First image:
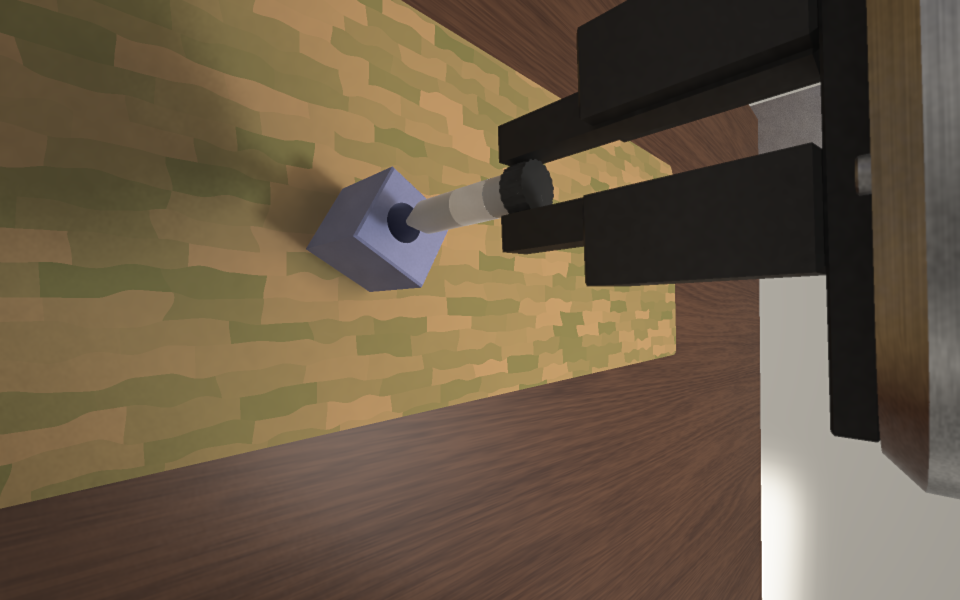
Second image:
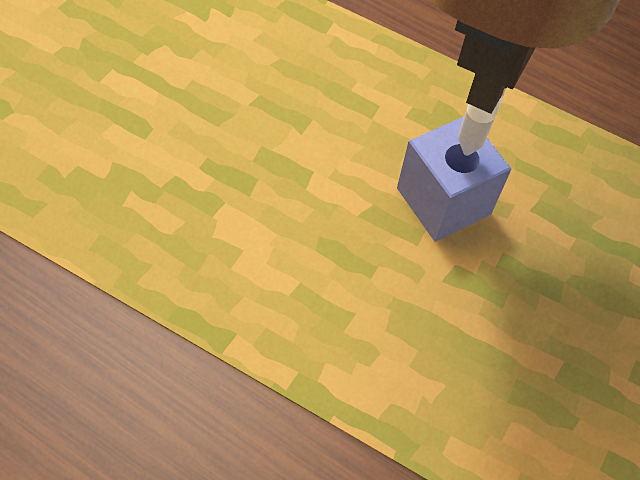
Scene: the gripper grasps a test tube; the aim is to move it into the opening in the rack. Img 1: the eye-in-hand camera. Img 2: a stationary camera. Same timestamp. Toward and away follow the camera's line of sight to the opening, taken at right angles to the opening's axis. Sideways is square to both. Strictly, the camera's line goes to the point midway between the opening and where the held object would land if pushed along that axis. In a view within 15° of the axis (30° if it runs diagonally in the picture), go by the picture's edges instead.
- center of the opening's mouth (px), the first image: (404, 223)
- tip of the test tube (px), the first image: (409, 221)
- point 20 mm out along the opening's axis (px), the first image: (437, 213)
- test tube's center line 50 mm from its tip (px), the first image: (511, 194)
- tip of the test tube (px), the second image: (466, 152)
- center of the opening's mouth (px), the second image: (462, 158)
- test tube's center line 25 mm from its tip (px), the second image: (479, 117)
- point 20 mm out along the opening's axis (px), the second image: (471, 131)
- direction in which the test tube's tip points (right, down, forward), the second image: [-0.05, 0.49, 0.87]
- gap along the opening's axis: 4.5 mm
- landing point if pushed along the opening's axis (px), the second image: (464, 158)
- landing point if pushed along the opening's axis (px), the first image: (402, 223)

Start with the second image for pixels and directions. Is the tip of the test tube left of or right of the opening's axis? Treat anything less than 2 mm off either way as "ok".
ok

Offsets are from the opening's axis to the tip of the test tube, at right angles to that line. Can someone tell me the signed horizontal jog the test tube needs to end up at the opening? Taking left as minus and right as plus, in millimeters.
-1.0 mm
